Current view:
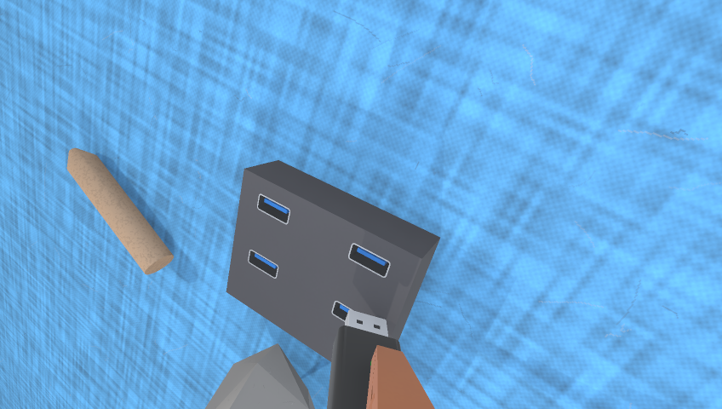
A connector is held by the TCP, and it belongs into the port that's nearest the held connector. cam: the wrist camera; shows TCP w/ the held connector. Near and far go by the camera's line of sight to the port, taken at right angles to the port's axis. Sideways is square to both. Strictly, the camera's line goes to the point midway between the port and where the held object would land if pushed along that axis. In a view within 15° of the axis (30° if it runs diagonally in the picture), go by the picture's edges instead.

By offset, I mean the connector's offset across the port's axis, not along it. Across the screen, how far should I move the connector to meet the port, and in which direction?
4.2 mm to the left

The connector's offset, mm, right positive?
4.2 mm

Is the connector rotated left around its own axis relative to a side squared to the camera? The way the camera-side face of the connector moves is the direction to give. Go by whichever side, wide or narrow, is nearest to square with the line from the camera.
no

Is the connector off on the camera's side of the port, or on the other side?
the camera's side

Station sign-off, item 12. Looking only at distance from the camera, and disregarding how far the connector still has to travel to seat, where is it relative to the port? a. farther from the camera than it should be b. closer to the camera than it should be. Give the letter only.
b

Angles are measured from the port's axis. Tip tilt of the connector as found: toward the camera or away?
As found, the tip is tilted 20° away from the camera.

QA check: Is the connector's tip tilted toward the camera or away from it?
The tip is tilted 20° away from the camera.

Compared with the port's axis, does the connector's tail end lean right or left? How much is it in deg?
right, 21°

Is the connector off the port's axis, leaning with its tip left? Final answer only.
yes
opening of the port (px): [350, 316]
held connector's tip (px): [365, 320]
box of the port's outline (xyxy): [332, 301, 369, 333]
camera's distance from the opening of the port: 13.0 cm
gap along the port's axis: 3.0 mm
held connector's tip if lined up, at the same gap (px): [345, 321]
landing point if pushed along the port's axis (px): [369, 315]
